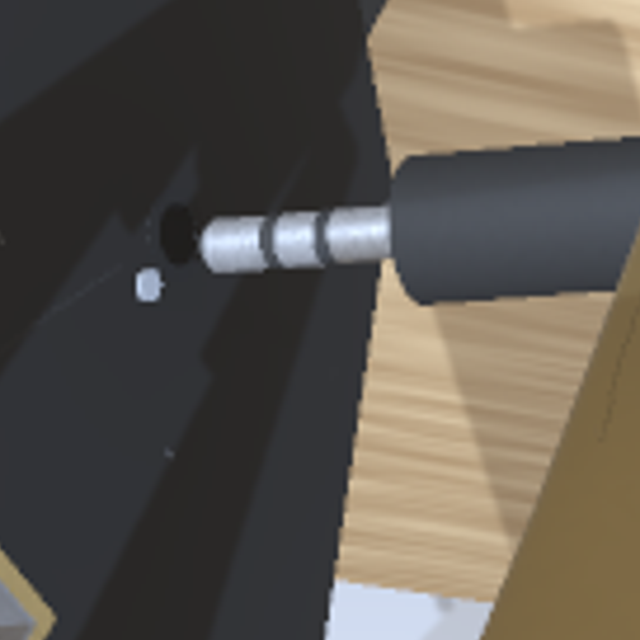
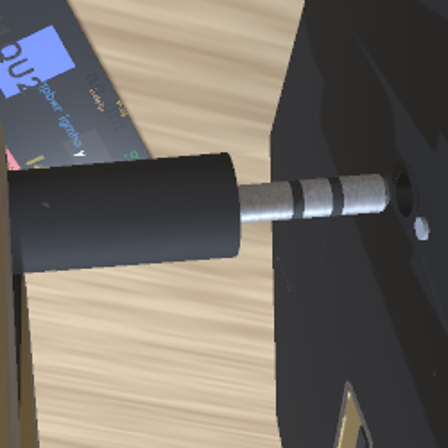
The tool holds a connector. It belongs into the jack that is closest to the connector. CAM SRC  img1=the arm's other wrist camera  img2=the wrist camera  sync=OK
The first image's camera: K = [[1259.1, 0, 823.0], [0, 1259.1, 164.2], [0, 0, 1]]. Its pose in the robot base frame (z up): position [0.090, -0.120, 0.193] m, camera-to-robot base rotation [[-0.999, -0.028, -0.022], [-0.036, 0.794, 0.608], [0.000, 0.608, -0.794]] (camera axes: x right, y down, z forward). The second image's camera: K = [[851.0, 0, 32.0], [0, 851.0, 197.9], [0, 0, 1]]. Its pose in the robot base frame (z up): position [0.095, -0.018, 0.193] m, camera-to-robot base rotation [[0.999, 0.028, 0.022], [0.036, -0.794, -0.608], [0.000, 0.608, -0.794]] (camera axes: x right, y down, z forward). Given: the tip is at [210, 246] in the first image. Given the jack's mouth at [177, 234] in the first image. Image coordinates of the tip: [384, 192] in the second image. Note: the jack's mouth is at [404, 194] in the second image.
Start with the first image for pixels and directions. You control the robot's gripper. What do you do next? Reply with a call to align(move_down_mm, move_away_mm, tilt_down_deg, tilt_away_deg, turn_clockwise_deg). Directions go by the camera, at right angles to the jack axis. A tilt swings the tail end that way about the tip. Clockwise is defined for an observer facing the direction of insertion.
align(-1.0, -0.1, 0, 0, 0)

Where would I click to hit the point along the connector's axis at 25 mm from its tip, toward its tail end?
[586, 216]

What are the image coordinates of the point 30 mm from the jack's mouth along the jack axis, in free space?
[628, 197]

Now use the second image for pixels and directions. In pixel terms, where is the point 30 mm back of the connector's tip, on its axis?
[58, 218]

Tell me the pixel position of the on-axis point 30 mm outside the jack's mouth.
[80, 220]

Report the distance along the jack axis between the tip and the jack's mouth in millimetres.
2 mm

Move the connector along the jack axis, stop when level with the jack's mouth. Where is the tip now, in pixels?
[408, 190]

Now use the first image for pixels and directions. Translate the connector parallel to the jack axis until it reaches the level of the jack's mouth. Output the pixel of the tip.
[179, 249]

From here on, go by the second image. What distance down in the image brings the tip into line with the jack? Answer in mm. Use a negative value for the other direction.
0
